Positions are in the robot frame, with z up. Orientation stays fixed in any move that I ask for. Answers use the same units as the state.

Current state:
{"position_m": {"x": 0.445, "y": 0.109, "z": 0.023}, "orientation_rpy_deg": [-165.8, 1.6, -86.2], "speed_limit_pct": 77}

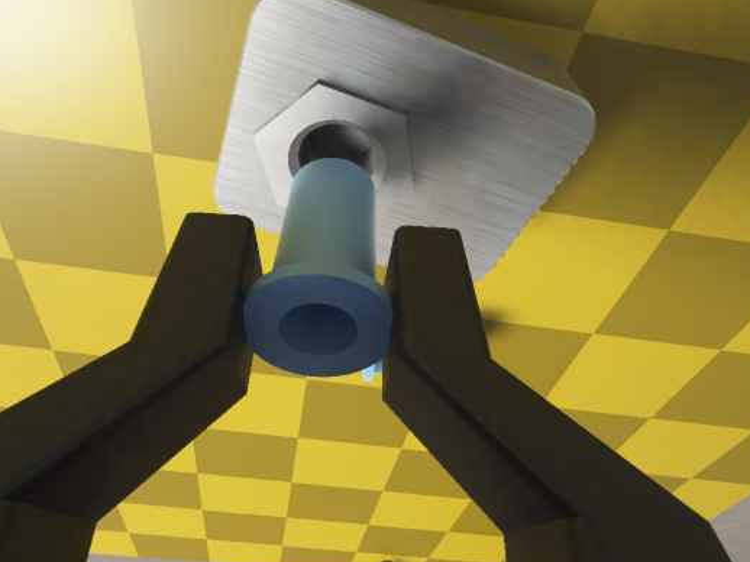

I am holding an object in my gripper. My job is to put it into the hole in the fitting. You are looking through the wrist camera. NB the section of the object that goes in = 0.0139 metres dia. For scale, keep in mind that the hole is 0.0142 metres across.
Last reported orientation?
[-165.8, 1.6, -86.2]

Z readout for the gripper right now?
0.023 m
